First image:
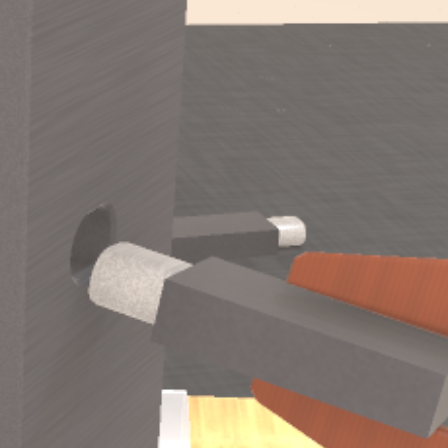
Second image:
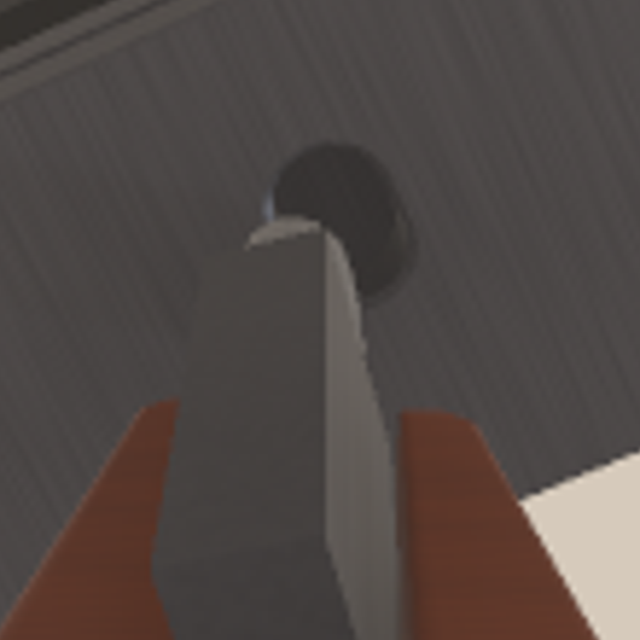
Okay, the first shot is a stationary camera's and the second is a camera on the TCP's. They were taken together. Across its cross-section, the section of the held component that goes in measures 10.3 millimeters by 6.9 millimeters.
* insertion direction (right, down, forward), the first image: [-0.93, -0.23, 0.29]
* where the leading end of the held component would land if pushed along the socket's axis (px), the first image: (101, 270)
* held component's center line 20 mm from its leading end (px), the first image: (265, 326)
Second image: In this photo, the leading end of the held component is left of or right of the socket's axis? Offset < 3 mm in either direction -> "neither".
left
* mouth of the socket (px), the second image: (341, 227)
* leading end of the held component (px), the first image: (107, 271)
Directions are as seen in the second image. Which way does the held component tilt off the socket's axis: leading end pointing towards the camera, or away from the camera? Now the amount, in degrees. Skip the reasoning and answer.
1° towards
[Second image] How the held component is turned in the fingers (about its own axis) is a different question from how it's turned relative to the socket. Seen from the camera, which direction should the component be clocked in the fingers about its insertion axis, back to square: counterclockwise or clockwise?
clockwise
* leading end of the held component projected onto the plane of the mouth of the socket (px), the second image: (299, 283)
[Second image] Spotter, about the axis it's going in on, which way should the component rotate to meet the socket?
Counterclockwise
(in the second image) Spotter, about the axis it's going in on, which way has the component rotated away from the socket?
Clockwise
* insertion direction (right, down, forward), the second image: [0.01, -0.26, 0.97]
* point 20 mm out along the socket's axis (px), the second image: (383, 349)
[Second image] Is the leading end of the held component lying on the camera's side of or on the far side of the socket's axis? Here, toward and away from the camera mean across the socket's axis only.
far side
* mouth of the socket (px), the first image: (94, 244)
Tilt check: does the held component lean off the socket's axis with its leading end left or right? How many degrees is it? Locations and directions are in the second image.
7° right
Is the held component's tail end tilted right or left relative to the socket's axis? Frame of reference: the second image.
left
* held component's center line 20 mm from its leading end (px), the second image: (295, 437)
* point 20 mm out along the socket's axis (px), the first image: (256, 279)
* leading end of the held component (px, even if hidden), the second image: (300, 287)
